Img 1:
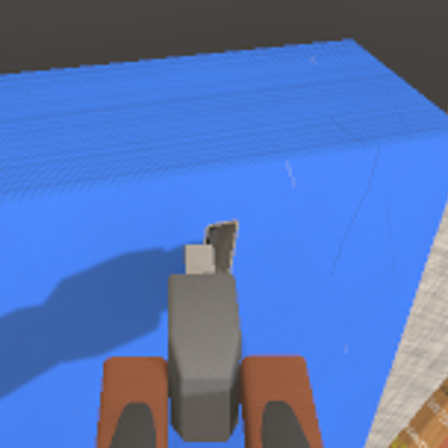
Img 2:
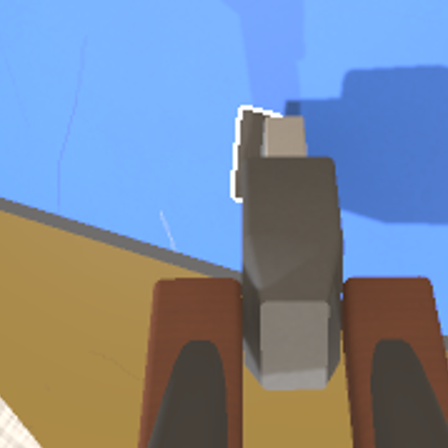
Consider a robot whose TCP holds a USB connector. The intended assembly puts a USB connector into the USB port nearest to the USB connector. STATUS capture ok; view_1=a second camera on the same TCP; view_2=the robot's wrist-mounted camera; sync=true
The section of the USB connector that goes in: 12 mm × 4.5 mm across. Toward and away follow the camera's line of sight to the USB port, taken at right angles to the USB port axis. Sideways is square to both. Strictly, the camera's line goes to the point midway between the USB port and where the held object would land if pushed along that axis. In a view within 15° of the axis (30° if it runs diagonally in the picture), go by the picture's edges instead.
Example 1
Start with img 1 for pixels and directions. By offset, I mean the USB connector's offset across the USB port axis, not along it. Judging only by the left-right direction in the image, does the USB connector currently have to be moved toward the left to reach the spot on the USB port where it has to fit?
No
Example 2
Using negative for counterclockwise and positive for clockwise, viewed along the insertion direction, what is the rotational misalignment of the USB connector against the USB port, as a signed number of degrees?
-5°
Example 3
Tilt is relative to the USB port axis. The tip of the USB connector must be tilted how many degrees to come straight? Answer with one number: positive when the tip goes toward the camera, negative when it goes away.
+16°
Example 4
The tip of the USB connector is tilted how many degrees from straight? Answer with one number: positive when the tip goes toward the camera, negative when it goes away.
-16°
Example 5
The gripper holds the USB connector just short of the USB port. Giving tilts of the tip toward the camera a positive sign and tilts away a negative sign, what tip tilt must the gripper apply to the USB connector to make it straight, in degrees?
+16°
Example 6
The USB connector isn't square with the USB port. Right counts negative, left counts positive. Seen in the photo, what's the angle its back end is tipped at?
16°
